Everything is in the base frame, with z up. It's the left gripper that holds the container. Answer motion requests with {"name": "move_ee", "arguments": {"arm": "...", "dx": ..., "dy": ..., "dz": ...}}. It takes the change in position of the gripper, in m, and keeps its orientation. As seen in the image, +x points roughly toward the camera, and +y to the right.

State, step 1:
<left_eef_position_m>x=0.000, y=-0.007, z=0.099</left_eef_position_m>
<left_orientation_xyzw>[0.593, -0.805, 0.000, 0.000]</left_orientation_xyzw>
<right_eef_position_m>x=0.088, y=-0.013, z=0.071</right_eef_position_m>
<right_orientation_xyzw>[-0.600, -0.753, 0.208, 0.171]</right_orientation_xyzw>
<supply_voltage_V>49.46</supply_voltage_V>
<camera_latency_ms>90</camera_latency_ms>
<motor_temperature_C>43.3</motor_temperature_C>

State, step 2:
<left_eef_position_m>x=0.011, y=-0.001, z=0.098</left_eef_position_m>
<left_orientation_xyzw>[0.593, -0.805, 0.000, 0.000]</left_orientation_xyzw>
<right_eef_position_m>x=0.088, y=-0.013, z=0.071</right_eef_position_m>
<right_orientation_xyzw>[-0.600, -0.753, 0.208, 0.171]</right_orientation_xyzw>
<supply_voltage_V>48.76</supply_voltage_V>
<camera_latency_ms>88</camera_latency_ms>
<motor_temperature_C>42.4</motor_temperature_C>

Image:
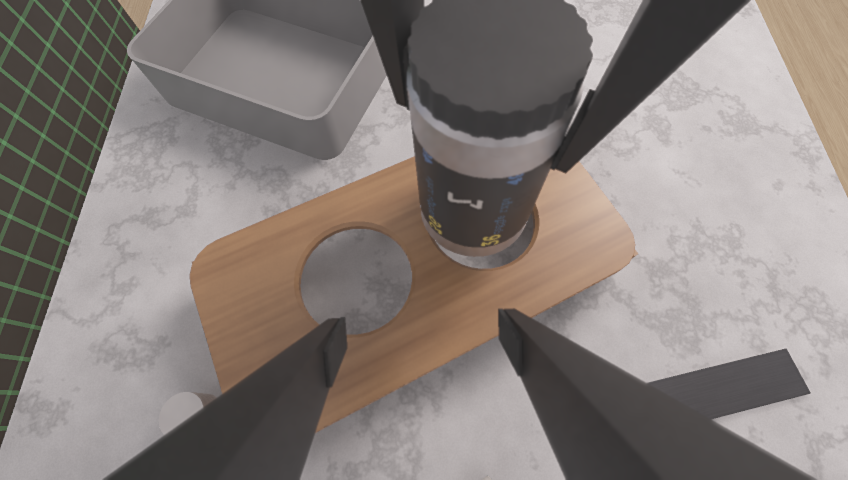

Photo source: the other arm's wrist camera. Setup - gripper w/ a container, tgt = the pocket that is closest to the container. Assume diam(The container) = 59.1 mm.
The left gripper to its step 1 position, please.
{"name": "move_ee", "arguments": {"arm": "left", "dx": -0.011, "dy": -0.006, "dz": 0.001}}
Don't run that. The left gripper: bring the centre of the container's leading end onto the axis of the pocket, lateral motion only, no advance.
{"name": "move_ee", "arguments": {"arm": "left", "dx": 0.002, "dy": 0.006, "dz": 0.000}}
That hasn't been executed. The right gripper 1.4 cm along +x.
{"name": "move_ee", "arguments": {"arm": "right", "dx": 0.014, "dy": 0.000, "dz": 0.000}}
